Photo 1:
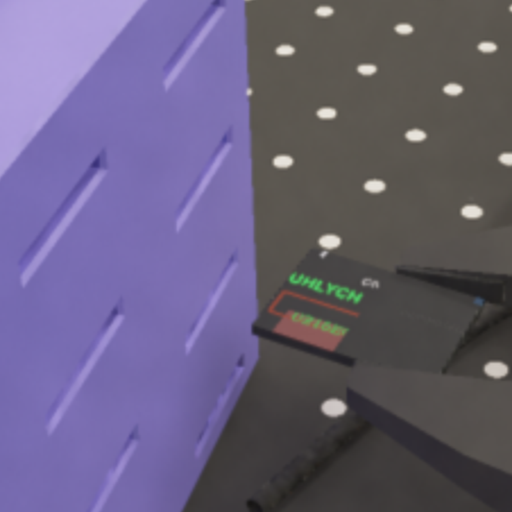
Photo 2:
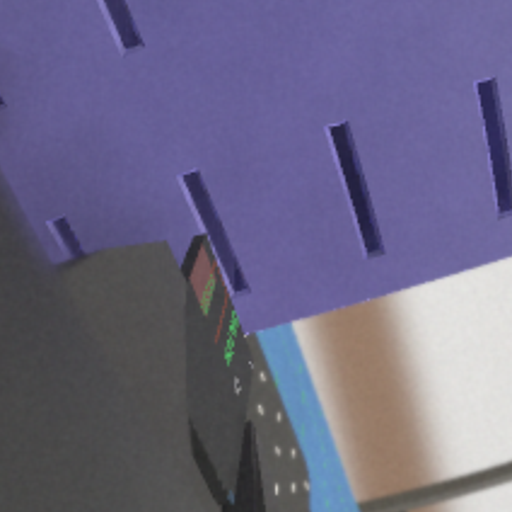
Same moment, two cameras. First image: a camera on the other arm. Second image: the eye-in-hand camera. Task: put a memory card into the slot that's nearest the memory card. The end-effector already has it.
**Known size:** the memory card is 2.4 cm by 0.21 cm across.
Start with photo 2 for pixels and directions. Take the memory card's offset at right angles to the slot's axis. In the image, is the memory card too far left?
No

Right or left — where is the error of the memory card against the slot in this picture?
Right

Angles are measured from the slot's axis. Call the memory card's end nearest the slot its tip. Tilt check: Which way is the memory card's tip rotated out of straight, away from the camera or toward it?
The tip is rotated 6° away from the camera.

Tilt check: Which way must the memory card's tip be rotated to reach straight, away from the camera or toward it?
The tip must be rotated 6° toward the camera.

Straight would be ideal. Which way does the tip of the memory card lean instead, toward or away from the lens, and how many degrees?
Away from the lens, 6°

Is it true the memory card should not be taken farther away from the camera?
Yes

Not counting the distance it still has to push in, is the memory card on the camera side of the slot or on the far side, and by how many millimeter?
On the far side, 5.3 mm.

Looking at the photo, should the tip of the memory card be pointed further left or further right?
It should be pointed further left.

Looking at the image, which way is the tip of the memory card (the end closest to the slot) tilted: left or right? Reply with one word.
right

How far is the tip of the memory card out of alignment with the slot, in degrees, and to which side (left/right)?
5 degrees, right
